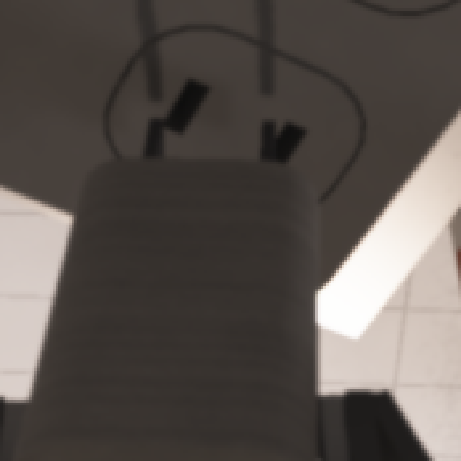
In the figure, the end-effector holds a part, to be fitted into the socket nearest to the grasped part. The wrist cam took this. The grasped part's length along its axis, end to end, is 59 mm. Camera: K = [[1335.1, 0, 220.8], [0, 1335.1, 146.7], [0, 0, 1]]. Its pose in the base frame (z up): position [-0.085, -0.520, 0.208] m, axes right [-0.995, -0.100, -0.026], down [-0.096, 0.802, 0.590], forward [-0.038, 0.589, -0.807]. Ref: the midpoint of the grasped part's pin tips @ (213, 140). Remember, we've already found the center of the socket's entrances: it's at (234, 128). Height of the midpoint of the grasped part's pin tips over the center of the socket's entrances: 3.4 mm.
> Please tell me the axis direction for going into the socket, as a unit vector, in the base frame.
[0.00, 0.00, -1.00]
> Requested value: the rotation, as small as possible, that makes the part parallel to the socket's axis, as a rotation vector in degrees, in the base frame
[0, -2, 0]
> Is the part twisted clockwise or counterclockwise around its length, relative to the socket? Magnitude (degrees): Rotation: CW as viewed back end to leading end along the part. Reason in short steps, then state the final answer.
Across its leading end, its midline runs from (151, 138) to (275, 141)
Matched to the socket, that would run from (157, 114) to (268, 164)
So it's rolled about 28° counterclockwise
Answer: 28° counterclockwise
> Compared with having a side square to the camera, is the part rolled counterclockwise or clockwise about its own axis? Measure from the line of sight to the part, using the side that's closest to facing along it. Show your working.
Across its leading end, its midline runs from (151, 138) to (275, 141)
Square to the camera, that would run from (151, 132) to (274, 147)
So it's rolled about 7° counterclockwise
Answer: Counterclockwise
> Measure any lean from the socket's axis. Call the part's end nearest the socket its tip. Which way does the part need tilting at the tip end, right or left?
Left
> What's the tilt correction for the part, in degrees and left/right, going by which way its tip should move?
2° left
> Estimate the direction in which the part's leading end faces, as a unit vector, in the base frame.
[-0.04, 0.00, -1.00]
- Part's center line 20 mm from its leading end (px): (200, 253)
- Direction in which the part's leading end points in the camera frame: [0.06, -0.58, 0.81]
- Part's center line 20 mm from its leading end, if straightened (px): (207, 254)
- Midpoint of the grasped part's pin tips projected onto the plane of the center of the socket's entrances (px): (214, 122)
